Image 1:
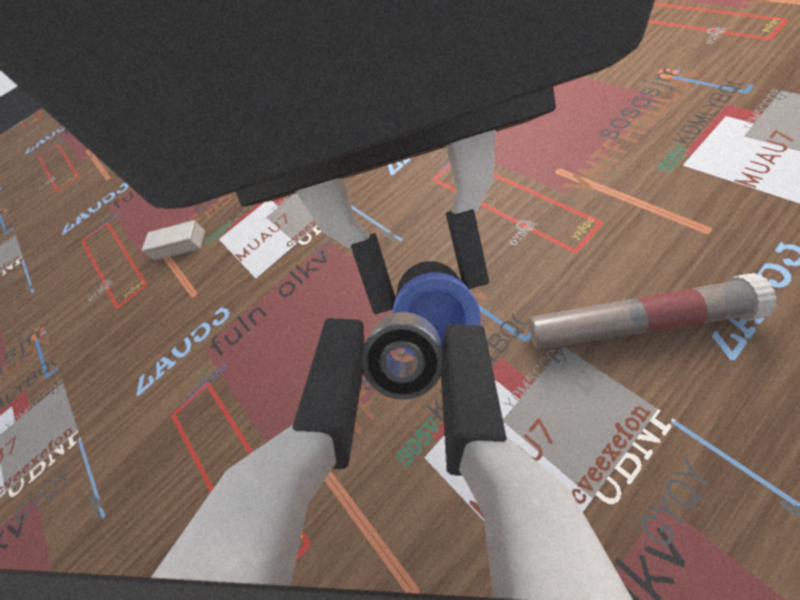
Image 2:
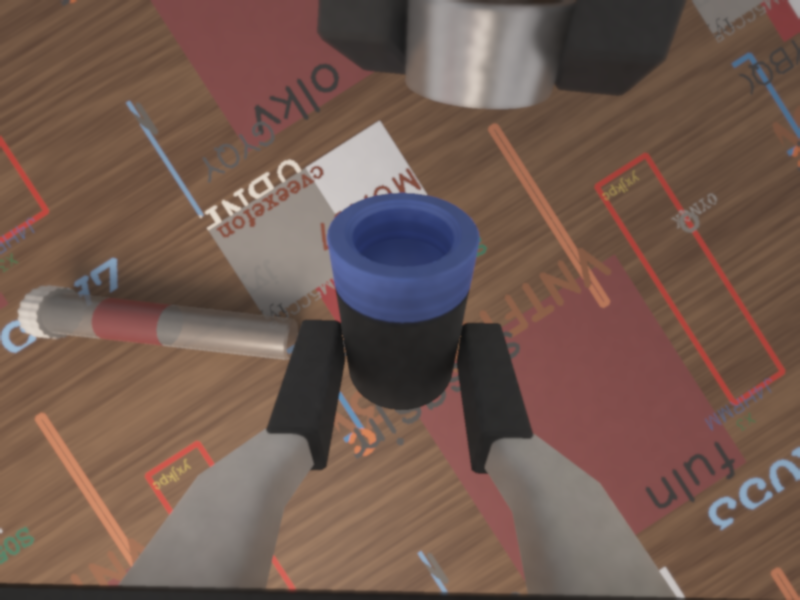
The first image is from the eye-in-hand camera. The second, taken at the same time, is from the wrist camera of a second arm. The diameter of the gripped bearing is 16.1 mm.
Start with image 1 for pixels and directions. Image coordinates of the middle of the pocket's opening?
[436, 321]
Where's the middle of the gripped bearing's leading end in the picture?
[403, 348]
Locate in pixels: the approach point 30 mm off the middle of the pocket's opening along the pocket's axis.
[446, 366]
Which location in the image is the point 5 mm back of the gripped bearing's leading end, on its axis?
[402, 357]
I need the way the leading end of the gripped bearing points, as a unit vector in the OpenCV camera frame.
[0.05, -0.23, 0.97]
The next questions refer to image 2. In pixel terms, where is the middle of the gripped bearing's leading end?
[477, 83]
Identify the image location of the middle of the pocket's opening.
[403, 229]
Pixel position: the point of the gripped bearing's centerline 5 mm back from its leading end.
[486, 28]
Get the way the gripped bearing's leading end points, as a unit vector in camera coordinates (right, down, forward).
[-0.03, 0.70, 0.72]
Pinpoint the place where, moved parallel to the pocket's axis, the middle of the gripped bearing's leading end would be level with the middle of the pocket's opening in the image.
[455, 238]
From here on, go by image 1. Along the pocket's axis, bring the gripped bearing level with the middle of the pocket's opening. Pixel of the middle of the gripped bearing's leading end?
[405, 320]
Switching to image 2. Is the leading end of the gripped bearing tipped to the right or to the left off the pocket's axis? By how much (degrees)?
1° left
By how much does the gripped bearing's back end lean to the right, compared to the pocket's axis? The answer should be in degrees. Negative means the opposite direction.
1
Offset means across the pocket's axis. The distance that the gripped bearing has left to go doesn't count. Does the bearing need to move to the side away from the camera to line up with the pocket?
Yes
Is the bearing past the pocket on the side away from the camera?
No
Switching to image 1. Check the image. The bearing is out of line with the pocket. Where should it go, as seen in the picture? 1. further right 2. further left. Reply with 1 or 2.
1
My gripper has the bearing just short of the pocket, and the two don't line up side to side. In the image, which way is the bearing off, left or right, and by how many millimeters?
Left, 8 mm
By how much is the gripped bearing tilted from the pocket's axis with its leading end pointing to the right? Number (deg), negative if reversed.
1
